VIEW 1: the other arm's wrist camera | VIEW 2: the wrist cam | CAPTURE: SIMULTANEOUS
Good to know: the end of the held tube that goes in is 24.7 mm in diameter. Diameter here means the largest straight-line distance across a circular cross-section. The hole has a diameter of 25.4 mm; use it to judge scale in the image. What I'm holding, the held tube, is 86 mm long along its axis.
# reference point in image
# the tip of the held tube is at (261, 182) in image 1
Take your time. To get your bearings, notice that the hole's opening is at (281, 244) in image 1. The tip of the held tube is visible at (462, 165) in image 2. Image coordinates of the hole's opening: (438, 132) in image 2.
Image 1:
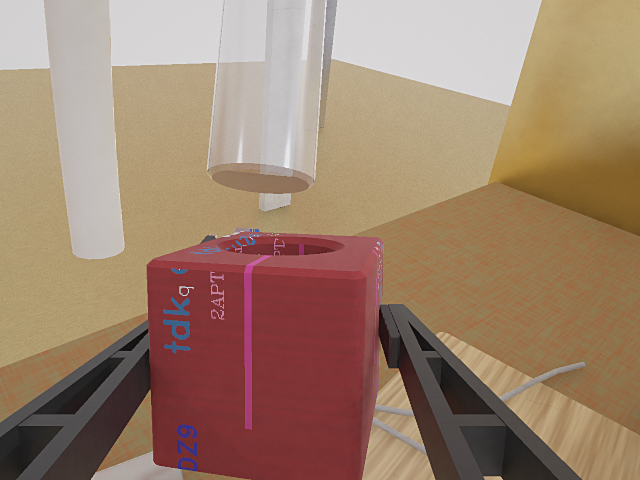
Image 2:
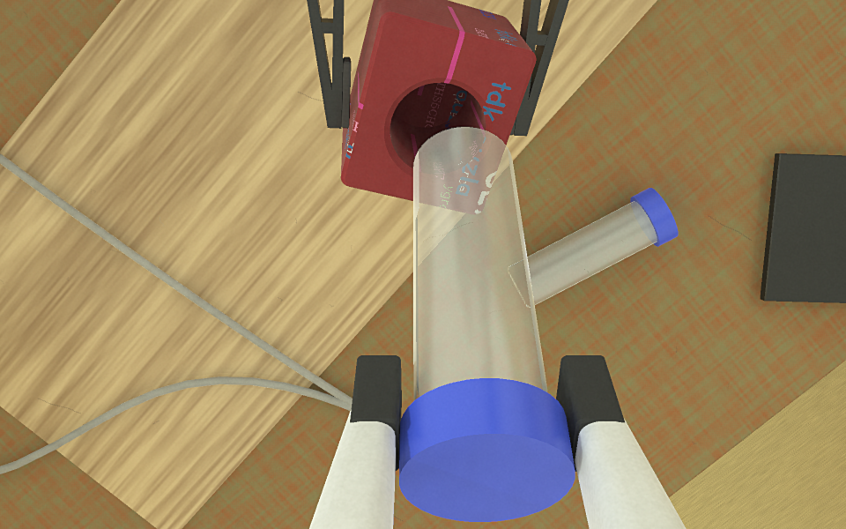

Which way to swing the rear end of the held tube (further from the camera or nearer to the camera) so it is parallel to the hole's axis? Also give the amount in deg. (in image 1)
nearer, 15°
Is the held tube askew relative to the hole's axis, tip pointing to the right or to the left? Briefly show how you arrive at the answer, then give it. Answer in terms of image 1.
Tip at (261, 182)
30 mm back along its center line: (270, 59)
If it were straight, that would be at (260, 45)
The difference has a component of 9.5 px to the right
At about 4.4 px/mm, that's 9.5 / 4.4 = 2.2 mm
Its rear end leans asin(2.2 / 30) = 4° that way, so its tip points to the left
Final answer: left
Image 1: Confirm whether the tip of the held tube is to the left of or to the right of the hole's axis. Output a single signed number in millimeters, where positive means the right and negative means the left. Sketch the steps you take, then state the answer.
Tip at (261, 182), hole at (281, 244)
Gap along the axis ≈ 13.8 mm
Pushed straight in, it lands at (261, 242)
Its miss has a component of 20.3 px to the left
Scale that way ≈ 4.37 px/mm
Offset = 20.3 / 4.37 = 4.6 mm
Final answer: -4.6
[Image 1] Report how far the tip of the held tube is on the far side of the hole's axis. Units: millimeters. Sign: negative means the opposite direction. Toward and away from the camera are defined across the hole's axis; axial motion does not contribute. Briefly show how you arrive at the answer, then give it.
Image 1: tip at (261, 182), hole at (281, 244)
Image 2: tip at (462, 165), hole at (438, 132)
Let g be the gap along the axis, d the offset away from image 1's camera, and s the offset to the right in image 1
s ≈ -4.6 mm
In image 1 it looks 14.2 mm out along the axis: 0.99 g + 0.15 d = 14.2
In image 2 it looks 9.6 mm out along the axis: 0.36 g + 0.91 d - 0.22 s = 9.6
Solving: g = 13.7 mm, d = 4.0 mm
Final answer: 4.0
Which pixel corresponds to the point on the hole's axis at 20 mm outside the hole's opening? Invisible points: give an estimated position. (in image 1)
(281, 154)
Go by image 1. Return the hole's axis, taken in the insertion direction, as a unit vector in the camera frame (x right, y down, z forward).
[-0.02, 0.99, 0.14]
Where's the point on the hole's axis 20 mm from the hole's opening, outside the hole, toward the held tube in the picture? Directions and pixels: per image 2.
(446, 161)
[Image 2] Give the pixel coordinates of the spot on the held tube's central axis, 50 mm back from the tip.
(474, 318)
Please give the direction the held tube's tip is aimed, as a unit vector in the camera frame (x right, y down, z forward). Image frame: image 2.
[-0.01, -0.71, 0.70]
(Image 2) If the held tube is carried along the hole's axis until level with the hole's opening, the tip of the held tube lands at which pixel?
(456, 145)
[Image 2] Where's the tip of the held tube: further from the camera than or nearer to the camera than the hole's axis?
further
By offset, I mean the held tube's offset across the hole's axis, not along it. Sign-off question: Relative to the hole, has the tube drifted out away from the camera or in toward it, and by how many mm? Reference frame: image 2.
Out away from the camera, 5.0 mm
